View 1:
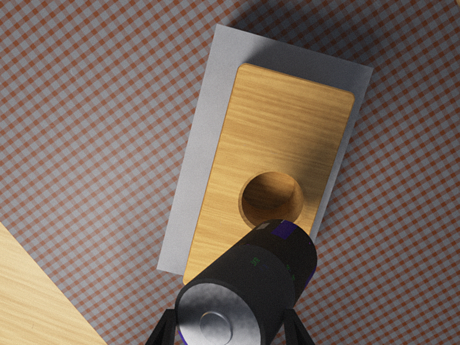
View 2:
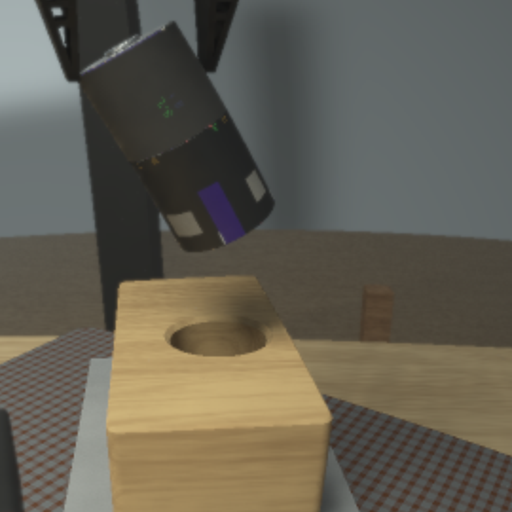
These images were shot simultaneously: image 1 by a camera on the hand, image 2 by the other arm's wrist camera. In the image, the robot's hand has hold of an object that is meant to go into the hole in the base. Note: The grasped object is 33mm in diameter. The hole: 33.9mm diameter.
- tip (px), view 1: (281, 253)
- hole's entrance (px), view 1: (272, 202)
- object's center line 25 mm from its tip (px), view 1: (260, 278)
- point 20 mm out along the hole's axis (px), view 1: (277, 215)
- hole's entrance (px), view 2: (218, 334)
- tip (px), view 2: (226, 222)
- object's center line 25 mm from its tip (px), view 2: (188, 152)
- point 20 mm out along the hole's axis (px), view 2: (217, 278)
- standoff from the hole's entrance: 41.1 mm
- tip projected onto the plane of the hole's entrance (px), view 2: (229, 345)
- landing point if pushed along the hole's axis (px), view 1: (272, 221)

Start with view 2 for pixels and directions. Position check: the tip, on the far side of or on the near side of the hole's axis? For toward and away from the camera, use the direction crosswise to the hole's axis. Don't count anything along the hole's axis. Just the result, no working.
near side

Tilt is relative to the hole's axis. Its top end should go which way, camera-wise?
Away from the camera.

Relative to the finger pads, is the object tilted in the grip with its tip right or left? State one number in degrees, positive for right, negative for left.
26

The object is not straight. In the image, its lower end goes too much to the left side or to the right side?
right

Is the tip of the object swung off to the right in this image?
Yes.
